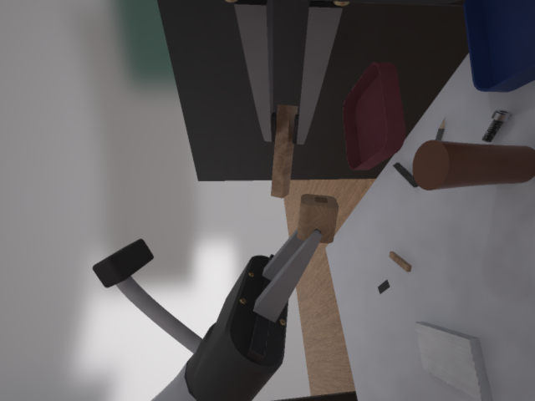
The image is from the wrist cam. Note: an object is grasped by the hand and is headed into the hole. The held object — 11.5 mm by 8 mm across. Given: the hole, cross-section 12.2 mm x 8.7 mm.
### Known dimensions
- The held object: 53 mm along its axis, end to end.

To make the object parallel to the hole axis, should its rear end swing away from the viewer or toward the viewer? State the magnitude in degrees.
0 deg
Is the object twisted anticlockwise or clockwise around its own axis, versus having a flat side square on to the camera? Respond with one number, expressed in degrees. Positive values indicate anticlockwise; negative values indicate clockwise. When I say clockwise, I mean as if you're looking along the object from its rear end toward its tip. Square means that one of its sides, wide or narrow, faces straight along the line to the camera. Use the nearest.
-22
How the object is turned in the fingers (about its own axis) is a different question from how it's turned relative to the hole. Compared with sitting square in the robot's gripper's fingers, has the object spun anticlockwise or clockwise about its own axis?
Clockwise
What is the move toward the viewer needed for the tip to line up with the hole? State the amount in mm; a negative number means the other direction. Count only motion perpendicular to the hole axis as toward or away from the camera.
-19
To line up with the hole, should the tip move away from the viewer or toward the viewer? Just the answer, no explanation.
Away
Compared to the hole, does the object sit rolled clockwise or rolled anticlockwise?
Clockwise
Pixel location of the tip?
x=279, y=194
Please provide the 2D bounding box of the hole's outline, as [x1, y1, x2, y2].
[314, 196, 328, 203]
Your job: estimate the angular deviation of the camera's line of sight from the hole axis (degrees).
72
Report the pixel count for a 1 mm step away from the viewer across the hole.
0.5
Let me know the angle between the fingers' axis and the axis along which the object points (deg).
39
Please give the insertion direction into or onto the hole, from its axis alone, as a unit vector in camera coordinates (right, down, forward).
[-0.06, 0.94, 0.33]
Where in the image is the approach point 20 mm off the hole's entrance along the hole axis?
x=324, y=171
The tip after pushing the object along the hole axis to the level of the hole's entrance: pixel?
x=279, y=204
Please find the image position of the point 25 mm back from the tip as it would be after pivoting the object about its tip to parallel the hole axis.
x=283, y=155
